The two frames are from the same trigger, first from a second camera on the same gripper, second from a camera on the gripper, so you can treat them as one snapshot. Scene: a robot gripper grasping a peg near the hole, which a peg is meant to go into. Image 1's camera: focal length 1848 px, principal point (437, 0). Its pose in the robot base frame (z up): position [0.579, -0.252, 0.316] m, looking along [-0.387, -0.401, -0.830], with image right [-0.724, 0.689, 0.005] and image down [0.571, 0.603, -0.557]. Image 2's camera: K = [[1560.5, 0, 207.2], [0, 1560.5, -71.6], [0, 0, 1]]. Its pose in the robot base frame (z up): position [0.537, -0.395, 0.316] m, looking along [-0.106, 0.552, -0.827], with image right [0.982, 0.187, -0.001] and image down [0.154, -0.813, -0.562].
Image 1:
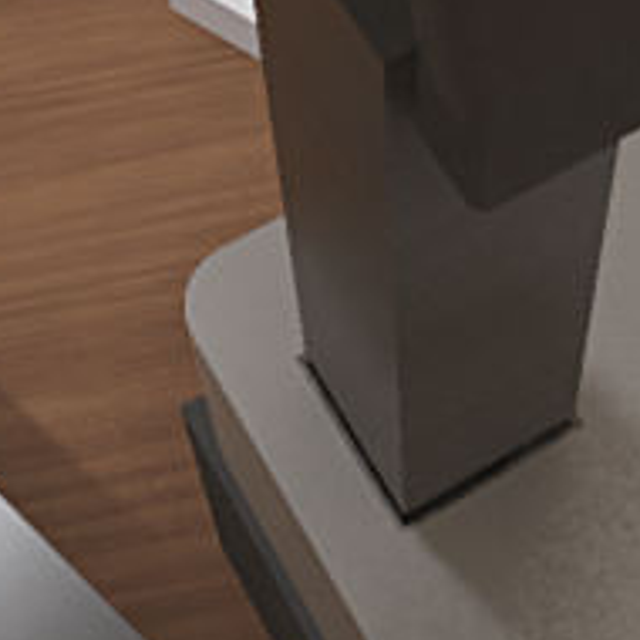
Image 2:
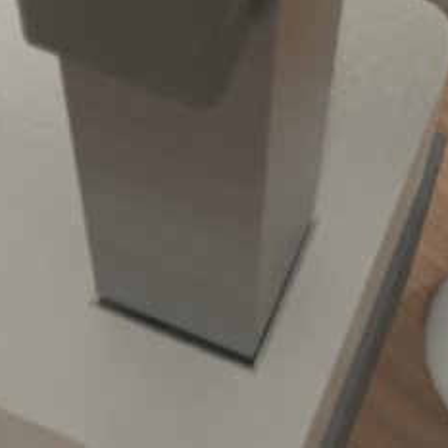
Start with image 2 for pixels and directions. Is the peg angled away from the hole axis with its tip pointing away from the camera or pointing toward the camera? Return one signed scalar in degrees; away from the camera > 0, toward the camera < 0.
0
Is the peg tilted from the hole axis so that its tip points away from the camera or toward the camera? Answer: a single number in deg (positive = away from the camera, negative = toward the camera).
0
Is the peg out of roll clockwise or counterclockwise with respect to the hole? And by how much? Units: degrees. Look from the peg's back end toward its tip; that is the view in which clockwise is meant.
0°
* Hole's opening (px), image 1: (438, 391)
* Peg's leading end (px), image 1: (438, 381)
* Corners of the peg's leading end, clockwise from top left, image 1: (304, 350), (470, 258), (575, 412), (404, 514)
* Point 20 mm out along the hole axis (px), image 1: (439, 321)
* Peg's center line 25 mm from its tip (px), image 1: (438, 290)
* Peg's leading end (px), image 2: (207, 250)
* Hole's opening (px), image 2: (207, 259)
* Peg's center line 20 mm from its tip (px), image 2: (207, 190)
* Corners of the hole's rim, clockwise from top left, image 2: (164, 159), (314, 218), (252, 366), (96, 301)
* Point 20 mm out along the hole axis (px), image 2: (206, 199)
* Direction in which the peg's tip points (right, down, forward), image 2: [0.00, 0.56, 0.83]
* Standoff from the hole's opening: 0.0030 m
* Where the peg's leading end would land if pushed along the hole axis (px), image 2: (207, 259)
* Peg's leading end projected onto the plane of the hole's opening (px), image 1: (438, 391)
